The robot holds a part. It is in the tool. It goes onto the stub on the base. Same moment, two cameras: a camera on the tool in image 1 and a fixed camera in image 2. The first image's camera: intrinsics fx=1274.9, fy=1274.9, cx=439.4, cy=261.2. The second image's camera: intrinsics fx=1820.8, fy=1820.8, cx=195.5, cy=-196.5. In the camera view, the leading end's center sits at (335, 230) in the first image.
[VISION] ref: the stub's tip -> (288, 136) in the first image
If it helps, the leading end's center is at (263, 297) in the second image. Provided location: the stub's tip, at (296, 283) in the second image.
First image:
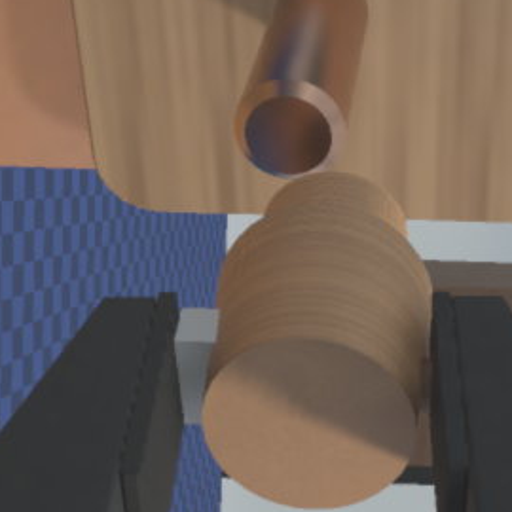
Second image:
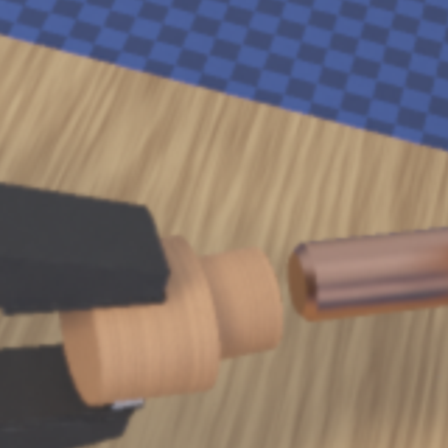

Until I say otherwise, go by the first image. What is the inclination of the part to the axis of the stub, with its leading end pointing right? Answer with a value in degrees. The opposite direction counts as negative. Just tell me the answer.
-2
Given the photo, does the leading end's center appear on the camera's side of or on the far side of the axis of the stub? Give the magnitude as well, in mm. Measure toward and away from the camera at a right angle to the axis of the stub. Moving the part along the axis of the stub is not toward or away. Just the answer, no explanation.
Far side, 7.1 mm
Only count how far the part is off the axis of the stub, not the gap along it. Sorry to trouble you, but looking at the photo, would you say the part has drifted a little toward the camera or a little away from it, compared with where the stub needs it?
away
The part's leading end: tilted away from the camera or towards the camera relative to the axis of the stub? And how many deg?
Towards, 5 degrees
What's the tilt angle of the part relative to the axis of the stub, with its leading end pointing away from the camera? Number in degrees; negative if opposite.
-5
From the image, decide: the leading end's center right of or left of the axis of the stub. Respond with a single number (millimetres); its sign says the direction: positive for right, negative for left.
9.4
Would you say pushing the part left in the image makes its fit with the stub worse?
No
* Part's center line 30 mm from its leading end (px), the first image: (316, 376)
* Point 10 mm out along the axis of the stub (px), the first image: (279, 169)
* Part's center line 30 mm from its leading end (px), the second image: (122, 324)
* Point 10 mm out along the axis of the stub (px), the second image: (250, 288)
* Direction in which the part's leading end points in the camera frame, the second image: [0.93, -0.08, 0.35]
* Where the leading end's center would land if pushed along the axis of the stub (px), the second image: (314, 292)
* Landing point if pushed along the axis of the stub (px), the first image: (342, 192)
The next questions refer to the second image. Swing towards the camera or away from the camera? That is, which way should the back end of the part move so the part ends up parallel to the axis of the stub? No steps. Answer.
Away
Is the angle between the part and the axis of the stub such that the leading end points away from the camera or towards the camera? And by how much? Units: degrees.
Away, 4 degrees
